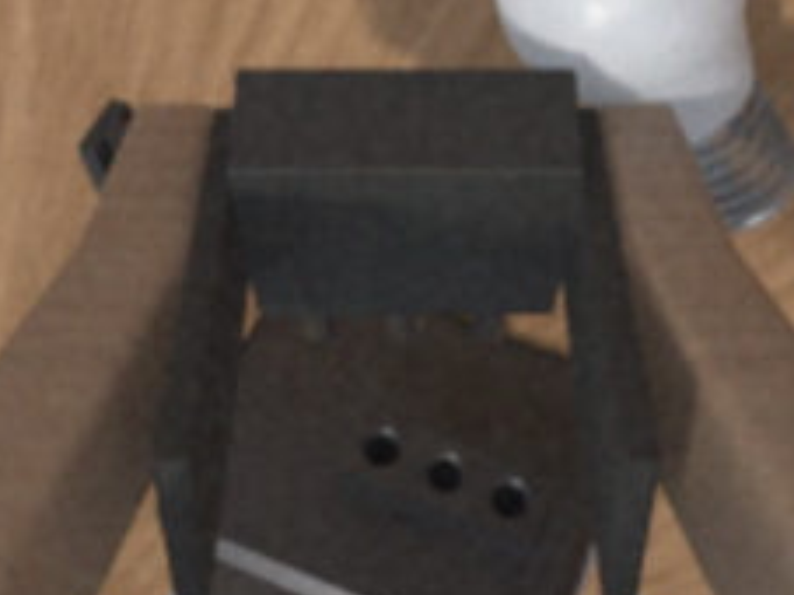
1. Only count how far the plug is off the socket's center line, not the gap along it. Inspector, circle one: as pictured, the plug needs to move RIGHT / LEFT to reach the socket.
Right
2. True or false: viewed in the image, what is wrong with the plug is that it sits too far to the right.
False
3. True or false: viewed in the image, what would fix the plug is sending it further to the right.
True
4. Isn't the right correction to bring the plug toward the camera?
No
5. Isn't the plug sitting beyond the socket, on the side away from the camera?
No
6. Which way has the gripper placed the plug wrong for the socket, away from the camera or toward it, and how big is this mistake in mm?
Toward the camera, 1.9 mm.
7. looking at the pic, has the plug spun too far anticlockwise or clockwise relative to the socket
anticlockwise
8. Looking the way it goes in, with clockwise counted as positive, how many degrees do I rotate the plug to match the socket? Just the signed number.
+22.6
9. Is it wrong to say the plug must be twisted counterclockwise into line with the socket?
Yes
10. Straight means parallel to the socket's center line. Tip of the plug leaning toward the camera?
No
